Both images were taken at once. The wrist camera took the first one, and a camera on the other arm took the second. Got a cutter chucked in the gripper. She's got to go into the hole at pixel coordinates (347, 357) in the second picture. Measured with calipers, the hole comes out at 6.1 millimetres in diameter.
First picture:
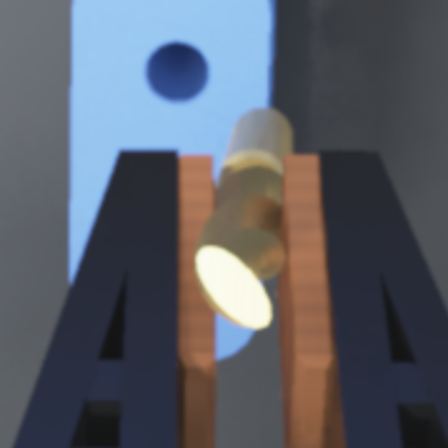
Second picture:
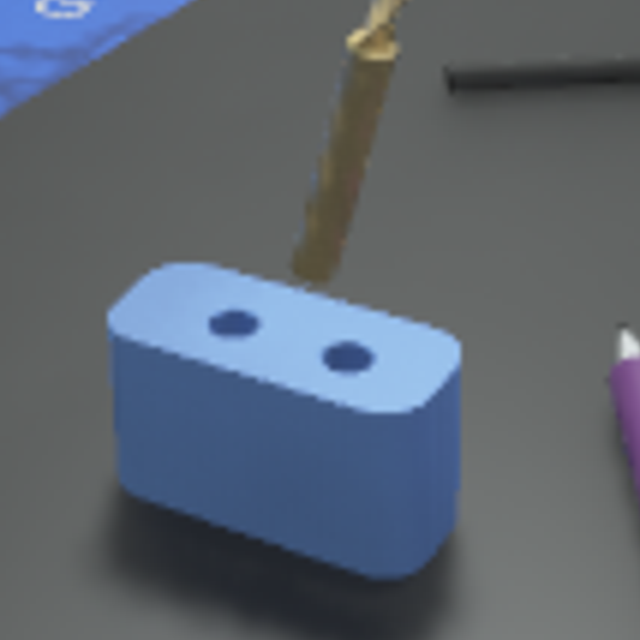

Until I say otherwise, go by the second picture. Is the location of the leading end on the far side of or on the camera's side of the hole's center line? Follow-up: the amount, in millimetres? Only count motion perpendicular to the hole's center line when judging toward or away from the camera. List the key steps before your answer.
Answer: The second picture: leading end at [312, 272], hole at [347, 357]
The first picture: leading end at [262, 136], hole at [177, 72]
Let g be the gap along the axis, d the offset away from the second picture's camera, and s the offset to the right in the second picture
s ≈ -3.9 mm
In the second picture it looks 9.2 mm out along the axis: 0.83 g + 0.56 d = 9.2
In the first picture it looks 8.5 mm across the axis (right is positive): -0.78 d - 0.63 s = 8.5
Solving: g = 16.3 mm, d = -7.7 mm
So: Camera's side, 7.7 mm

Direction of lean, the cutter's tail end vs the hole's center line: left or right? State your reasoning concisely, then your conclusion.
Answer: Leading end at [312, 272]
30 mm back along its center line: [371, 49]
If it were straight, that would be at [309, 27]
The difference has a component of 62.0 px right
At about 9.72 px/mm, that's 62.0 / 9.72 = 6.4 mm
Its tail end leans asin(6.4 / 30) = 12° that way, so its leading end points left
So: Right

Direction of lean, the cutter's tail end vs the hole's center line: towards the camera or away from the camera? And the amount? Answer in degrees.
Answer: Towards, 7 degrees
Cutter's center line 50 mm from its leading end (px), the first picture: [244, 229]
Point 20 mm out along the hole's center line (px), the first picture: [159, 148]
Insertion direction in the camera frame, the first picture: [0.08, -0.26, 0.96]
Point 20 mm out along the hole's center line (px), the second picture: [347, 208]
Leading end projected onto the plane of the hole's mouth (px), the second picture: [314, 395]
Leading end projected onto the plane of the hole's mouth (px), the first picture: [268, 75]
